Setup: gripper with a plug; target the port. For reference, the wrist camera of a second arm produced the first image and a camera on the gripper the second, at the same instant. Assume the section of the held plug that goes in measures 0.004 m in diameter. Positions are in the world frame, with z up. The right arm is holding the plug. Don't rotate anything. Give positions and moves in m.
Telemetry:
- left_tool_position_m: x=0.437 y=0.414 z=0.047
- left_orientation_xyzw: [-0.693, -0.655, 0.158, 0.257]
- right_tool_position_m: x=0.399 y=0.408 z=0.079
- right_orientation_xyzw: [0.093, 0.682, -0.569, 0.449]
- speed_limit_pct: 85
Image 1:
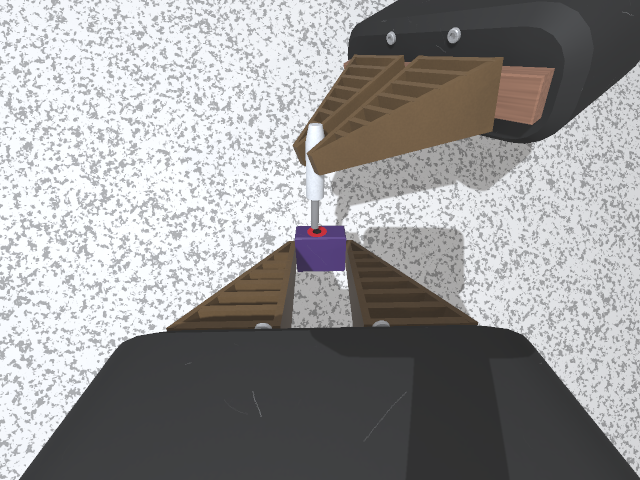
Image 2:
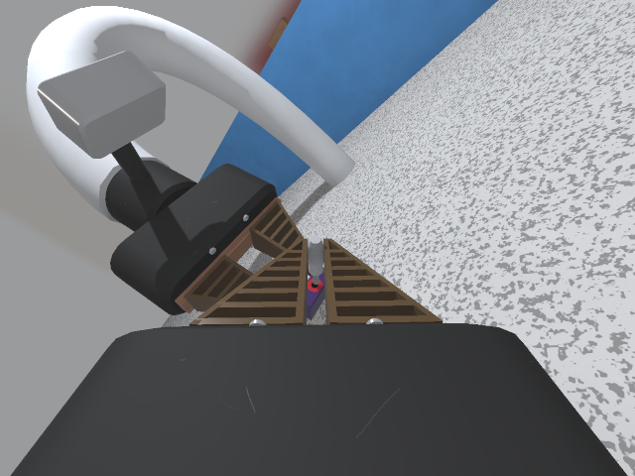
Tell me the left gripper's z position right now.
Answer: 0.047
